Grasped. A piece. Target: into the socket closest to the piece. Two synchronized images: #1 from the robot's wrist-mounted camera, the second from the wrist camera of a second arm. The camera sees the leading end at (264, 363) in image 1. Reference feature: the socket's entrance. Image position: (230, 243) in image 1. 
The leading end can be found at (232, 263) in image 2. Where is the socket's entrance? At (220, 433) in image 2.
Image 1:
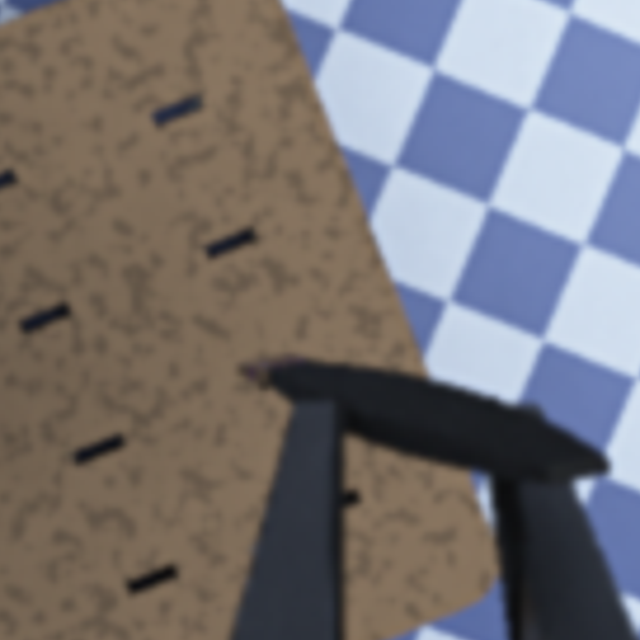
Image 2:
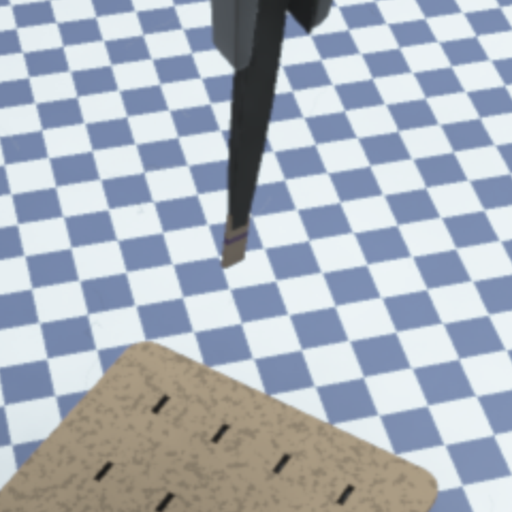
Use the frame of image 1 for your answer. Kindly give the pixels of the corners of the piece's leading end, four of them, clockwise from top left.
(235, 363), (290, 352), (292, 364), (237, 375)
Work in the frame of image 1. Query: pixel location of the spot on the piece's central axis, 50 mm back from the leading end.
(450, 426)
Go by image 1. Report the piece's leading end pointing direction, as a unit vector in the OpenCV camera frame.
[-0.28, 0.01, 0.96]
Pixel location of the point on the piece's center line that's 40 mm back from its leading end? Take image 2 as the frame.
(260, 36)
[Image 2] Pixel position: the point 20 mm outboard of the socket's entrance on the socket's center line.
(218, 370)
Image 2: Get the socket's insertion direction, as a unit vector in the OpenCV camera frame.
[-0.01, 0.53, 0.85]
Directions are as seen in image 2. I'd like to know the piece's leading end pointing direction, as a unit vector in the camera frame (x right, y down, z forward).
[-0.12, 0.67, 0.73]
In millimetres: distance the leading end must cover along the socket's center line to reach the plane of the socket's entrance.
51.0 mm
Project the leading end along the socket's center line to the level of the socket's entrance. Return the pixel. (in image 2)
(234, 444)
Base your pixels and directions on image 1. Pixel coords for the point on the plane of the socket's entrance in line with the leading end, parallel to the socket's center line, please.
(237, 282)
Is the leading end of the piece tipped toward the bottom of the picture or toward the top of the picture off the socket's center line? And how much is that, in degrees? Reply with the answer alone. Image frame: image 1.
Down, 4°
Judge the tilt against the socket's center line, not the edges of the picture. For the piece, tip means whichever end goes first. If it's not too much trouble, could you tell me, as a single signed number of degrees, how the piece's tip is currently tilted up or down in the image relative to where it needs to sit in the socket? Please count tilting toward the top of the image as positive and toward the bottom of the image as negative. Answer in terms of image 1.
-4°
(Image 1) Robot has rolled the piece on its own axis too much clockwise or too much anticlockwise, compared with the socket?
clockwise
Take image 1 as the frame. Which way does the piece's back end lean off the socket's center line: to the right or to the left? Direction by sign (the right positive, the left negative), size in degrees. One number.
12
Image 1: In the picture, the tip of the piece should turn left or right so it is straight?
right
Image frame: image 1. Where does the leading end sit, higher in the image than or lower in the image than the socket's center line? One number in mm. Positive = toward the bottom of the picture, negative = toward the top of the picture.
4.2
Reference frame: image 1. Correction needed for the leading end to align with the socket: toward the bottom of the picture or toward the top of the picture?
Up
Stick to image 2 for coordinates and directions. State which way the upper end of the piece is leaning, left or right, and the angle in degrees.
Right, 7 degrees
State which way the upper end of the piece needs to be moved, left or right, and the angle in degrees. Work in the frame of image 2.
Left, 7 degrees
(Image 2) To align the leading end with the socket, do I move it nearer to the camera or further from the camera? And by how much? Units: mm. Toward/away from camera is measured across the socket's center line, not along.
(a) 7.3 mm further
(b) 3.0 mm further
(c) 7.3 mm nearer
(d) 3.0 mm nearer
b
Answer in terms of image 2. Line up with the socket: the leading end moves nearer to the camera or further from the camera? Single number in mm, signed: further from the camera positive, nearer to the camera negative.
3.0
